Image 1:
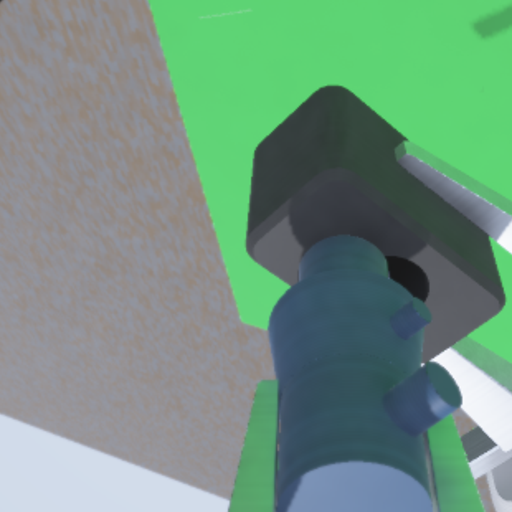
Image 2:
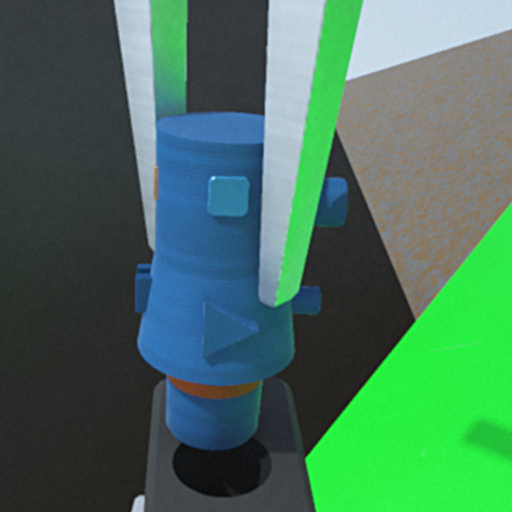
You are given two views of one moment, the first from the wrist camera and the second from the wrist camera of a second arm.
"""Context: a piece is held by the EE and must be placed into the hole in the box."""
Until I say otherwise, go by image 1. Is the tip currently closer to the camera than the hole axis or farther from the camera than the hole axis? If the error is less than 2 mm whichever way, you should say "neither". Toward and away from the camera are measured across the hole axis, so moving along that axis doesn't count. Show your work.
Image 1: tip at [343, 269], hole at [385, 289]
Image 2: tip at [211, 422], hole at [222, 461]
Let g be the gap along the axis, d the offset away from image 1's camera, and s the offset to the right in image 1
s ≈ -6.8 mm
In image 1 it looks -4.0 mm out along the axis: 0.68 g + 0.74 d + 0.02 s = -4.0
In image 2 it looks 6.2 mm out along the axis: 0.74 g - 0.53 d - 0.41 s = 6.2
Solving: g = 0.5 mm, d = -5.7 mm
Answer: Closer

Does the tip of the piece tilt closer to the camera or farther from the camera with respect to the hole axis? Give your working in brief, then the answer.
Tip at [343, 269]
30 mm back along its center line: [349, 404]
If it were straight, that would be at [350, 411]
The difference has a component of 7.7 px closer to the camera
At about 4.82 px/mm, that's 7.7 / 4.82 = 1.6 mm
Its tail end leans asin(1.6 / 30) = 3° that way, so its tip points farther from the camera
Answer: Farther
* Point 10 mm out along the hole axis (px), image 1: [389, 331]
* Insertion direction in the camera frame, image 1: [0.00, -0.56, 0.83]
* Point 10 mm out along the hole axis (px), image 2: [223, 409]
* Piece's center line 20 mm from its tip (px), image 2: [217, 314]
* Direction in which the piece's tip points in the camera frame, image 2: [-0.03, 0.88, 0.46]
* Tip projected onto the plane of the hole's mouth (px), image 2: [211, 424]
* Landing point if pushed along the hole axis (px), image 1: [343, 267]
